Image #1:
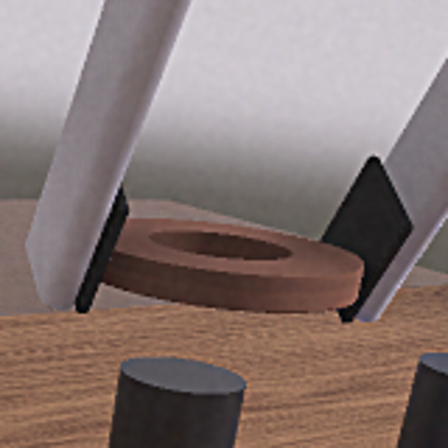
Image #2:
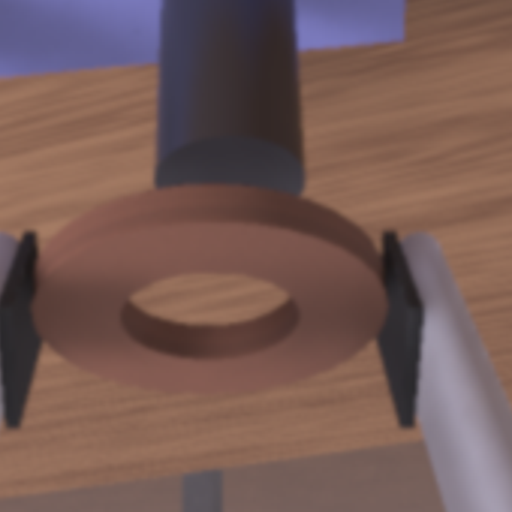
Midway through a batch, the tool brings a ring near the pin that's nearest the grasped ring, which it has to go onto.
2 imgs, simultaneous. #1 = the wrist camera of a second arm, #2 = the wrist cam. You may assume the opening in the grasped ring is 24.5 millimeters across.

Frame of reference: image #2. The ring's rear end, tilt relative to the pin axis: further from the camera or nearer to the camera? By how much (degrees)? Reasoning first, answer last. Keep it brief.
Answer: If it were straight, the ring would be seen about 60° from end-on
It's seen about 60° from end-on
Its rear end leans 60 - 60 = 0°
=> 0 degrees

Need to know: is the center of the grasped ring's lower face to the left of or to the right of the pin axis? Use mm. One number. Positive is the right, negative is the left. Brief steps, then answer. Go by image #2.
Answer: Leading end at (209, 282), pin at (230, 182)
Gap along the axis ≈ 17.0 mm
Pushed straight on, it lands at (209, 183)
Its miss has a component of 20.3 px to the left
Scale that way ≈ 6.73 px/mm
Offset = 20.3 / 6.73 = 3.0 mm
=> -3.0
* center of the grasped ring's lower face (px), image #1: (214, 278)
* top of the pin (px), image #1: (183, 374)
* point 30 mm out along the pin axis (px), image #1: (213, 200)
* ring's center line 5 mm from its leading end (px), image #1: (219, 249)
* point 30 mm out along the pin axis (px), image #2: (232, 367)
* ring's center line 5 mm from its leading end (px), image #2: (210, 314)
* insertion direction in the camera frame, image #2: [0.00, -0.81, 0.58]
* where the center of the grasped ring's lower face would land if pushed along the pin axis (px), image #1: (197, 374)
